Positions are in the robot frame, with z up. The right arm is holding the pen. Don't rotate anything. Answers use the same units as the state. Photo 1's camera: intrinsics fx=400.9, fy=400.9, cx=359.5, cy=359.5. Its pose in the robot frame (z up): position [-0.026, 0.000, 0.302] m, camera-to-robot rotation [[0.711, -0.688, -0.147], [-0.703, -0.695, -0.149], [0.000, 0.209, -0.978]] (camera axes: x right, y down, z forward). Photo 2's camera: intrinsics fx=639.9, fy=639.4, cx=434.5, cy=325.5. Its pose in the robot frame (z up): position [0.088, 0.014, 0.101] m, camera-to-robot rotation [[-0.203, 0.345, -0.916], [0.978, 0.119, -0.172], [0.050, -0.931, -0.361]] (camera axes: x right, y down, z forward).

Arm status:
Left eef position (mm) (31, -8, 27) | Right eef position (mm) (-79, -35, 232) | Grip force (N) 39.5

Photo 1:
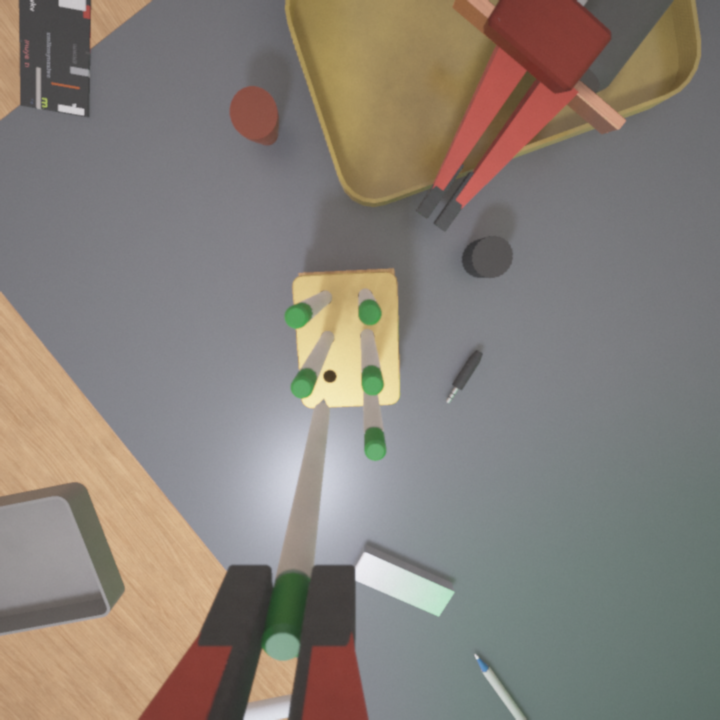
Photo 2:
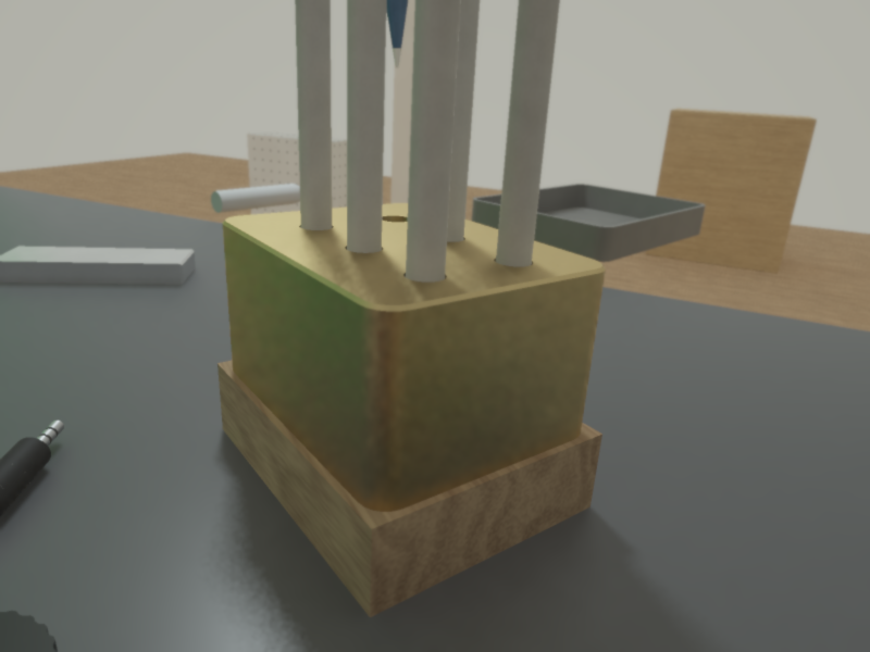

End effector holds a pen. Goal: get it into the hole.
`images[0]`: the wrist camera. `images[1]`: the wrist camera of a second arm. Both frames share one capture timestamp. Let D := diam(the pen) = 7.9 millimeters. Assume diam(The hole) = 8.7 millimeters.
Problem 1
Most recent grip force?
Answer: 39.5 N

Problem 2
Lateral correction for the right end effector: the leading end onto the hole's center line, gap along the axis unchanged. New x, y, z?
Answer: (-77, -34, 232)

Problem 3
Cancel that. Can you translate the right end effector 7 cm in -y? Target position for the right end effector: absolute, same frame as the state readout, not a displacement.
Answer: (-79, -105, 232)
